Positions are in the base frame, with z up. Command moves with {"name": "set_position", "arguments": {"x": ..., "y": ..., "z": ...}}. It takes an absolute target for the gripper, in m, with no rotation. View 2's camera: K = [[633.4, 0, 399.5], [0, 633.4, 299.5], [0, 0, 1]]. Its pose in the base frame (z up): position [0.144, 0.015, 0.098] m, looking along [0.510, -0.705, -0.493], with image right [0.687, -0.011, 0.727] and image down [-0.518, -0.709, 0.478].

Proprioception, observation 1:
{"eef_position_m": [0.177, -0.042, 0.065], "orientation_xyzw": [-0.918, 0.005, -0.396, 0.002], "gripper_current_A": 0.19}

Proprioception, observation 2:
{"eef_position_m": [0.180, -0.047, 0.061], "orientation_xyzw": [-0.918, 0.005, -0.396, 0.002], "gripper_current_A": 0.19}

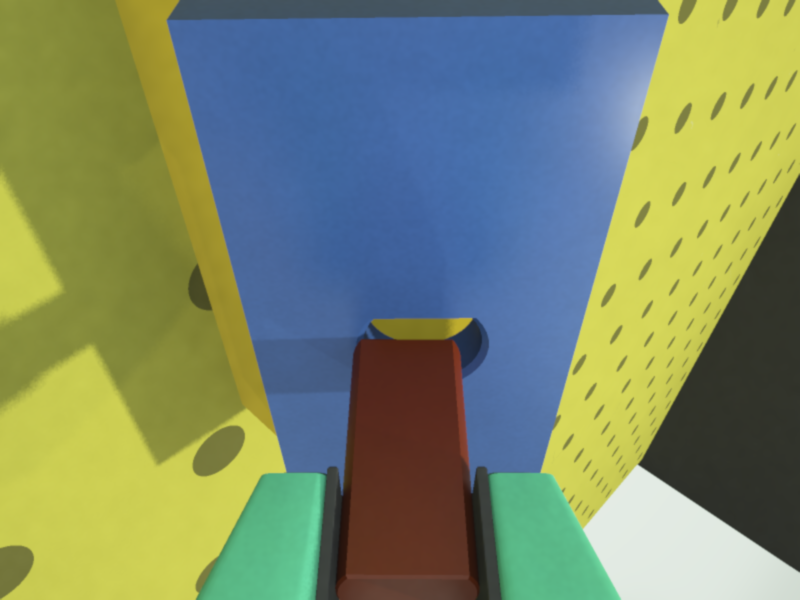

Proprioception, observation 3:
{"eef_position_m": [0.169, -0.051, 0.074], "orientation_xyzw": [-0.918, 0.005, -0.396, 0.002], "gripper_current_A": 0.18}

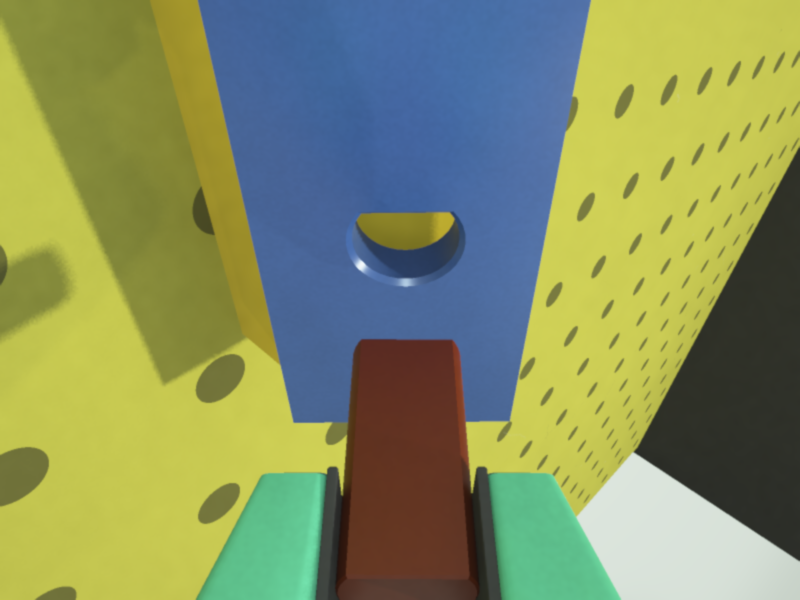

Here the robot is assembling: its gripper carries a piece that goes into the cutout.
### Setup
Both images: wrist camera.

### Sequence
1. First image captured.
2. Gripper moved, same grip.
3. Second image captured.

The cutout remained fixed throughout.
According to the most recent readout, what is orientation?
[-0.918, 0.005, -0.396, 0.002]

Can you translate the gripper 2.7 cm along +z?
{"name": "set_position", "arguments": {"x": 0.169, "y": -0.051, "z": 0.101}}

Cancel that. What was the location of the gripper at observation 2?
[0.180, -0.047, 0.061]
